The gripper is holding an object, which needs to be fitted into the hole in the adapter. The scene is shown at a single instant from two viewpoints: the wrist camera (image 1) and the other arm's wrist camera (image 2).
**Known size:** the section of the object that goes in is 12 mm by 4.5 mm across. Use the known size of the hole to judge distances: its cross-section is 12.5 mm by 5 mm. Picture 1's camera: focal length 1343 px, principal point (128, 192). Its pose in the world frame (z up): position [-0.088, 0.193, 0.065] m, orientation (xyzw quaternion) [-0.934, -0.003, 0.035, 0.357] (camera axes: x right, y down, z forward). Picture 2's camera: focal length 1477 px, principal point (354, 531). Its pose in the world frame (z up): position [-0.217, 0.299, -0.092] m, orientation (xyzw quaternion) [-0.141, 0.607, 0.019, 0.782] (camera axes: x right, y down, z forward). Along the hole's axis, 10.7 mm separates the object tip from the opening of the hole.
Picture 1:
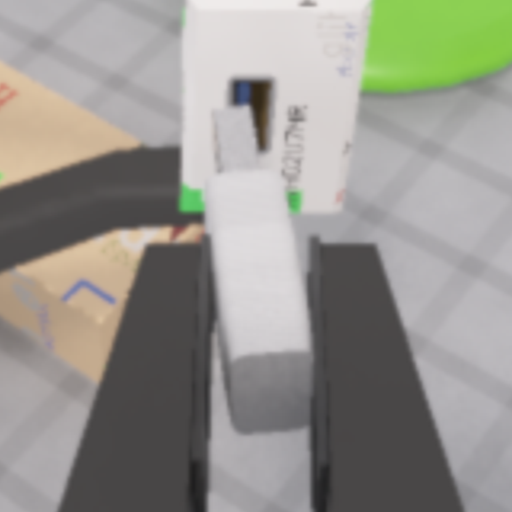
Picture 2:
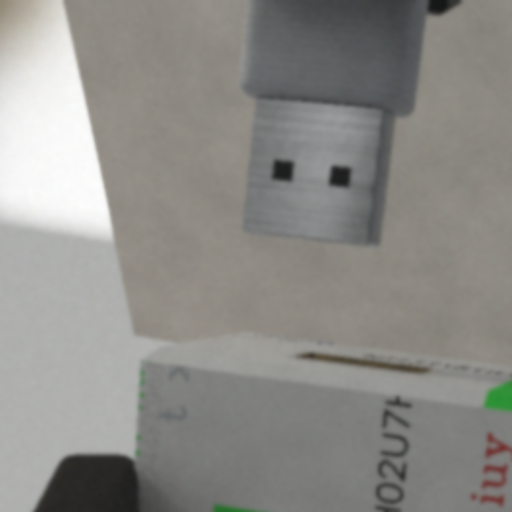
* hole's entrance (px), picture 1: (249, 116)
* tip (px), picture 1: (231, 142)
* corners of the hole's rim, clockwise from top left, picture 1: (232, 79), (271, 79), (265, 151), (228, 150)
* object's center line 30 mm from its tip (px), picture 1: (262, 335)
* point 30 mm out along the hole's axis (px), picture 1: (257, 291)
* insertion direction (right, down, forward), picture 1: [0.03, -0.71, 0.70]
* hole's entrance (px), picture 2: (364, 363)
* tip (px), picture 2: (310, 240)
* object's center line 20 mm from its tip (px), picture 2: (337, 12)
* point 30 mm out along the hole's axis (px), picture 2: (396, 25)
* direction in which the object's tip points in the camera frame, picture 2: [-0.12, 0.98, 0.15]
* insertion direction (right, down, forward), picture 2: [-0.09, 0.97, 0.23]
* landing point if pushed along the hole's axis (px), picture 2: (300, 358)
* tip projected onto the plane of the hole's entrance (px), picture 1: (229, 85)

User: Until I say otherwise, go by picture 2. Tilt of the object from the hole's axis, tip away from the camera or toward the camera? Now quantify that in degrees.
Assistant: toward, 4.8°

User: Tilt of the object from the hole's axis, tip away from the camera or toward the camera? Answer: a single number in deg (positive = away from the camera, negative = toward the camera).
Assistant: -4.8

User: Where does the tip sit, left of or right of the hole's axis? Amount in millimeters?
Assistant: left, 5.9 mm

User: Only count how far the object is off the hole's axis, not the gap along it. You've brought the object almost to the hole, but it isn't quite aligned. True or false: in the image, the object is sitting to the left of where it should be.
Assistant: True

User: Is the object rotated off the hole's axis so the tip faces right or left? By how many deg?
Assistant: left, 1.7°

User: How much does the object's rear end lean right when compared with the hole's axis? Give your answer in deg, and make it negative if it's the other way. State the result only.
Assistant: 1.7

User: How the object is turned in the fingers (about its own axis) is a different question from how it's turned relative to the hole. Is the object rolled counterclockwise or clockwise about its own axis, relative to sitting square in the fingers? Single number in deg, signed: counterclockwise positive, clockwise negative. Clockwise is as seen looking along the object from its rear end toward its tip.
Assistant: 0.0

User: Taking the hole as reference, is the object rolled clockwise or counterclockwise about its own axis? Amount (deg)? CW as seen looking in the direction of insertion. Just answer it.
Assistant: counterclockwise, 3.4°

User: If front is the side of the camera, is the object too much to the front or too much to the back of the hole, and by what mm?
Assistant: Too much to the front, 1.0 mm.

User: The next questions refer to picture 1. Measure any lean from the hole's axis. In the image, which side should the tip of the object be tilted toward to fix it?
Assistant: Right

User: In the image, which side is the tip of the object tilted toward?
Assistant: Left
